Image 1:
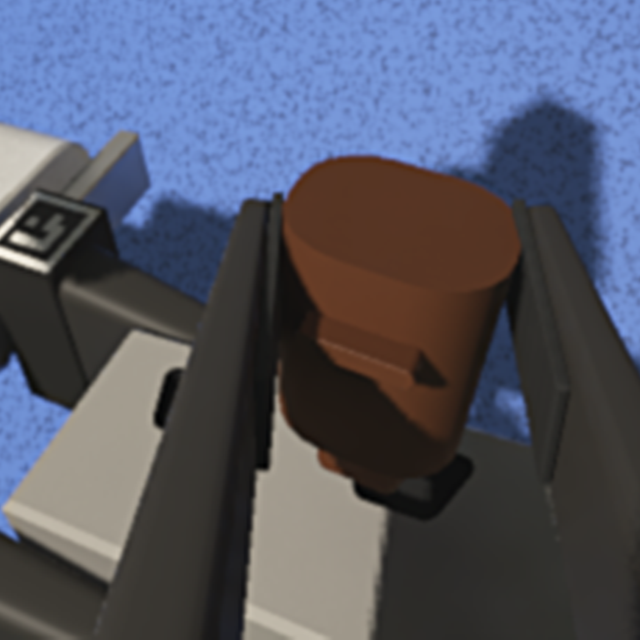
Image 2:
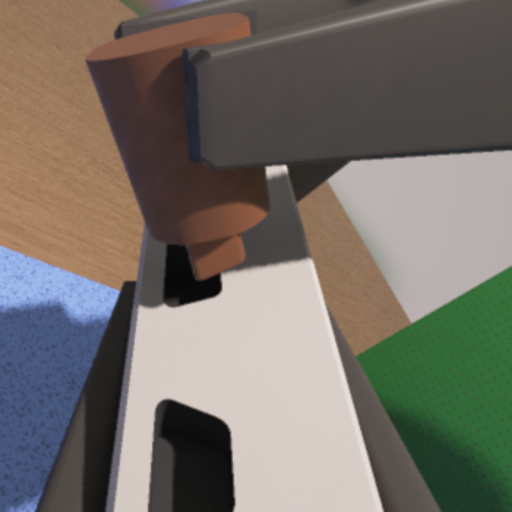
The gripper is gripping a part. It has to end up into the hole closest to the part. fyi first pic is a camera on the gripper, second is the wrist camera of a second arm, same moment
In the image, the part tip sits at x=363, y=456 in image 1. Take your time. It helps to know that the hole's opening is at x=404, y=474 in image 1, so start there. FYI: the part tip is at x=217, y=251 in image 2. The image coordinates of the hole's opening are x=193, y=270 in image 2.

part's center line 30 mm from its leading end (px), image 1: x=397, y=251
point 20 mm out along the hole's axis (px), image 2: x=196, y=176
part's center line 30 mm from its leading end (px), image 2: x=174, y=68
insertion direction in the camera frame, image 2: [0.00, 0.84, 0.55]
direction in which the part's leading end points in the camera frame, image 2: [0.23, 0.91, 0.35]
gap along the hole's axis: 7.4 mm
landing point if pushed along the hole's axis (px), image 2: x=215, y=283
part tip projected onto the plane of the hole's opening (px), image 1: x=373, y=494
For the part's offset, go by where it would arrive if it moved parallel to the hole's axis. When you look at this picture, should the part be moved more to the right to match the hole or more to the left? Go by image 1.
right
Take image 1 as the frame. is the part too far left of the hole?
yes
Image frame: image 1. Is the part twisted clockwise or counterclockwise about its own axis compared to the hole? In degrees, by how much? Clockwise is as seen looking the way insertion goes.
counterclockwise, 5°
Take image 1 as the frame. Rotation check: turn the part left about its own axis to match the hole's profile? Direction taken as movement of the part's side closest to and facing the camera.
yes
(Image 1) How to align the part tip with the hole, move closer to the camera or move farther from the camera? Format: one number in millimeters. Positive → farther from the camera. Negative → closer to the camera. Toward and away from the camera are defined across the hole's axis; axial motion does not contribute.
1.5
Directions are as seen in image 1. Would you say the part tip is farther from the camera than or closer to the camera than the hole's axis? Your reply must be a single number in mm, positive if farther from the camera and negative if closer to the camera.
-1.5
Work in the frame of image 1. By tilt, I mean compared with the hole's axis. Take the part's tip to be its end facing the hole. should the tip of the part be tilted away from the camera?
yes
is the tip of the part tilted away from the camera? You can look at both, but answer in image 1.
no
